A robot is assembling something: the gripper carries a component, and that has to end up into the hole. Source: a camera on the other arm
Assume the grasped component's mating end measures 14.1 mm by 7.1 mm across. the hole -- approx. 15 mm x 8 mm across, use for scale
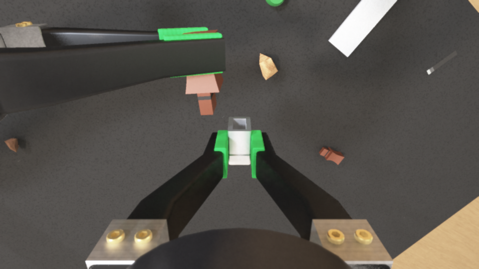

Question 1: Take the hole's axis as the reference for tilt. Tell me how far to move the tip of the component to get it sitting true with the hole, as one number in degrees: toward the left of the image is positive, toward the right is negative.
5°
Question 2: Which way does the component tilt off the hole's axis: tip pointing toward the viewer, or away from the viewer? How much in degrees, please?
3 degrees away
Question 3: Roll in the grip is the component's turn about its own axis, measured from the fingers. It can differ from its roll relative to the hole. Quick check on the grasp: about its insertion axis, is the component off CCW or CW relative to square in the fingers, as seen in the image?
CW
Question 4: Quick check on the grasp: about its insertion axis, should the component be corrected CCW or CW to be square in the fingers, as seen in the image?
CCW
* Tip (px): [209, 109]
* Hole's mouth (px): [239, 123]
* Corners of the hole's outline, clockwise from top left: [233, 118], [245, 118], [246, 129], [232, 129]
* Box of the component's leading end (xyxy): [201, 104, 216, 115]
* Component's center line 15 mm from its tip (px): [205, 85]
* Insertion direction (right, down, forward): [0.00, 0.88, 0.47]
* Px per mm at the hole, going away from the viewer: 0.7
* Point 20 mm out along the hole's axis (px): [239, 92]
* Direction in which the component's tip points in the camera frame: [0.08, 0.86, 0.51]
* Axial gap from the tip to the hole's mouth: 9.4 mm
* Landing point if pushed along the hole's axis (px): [209, 124]
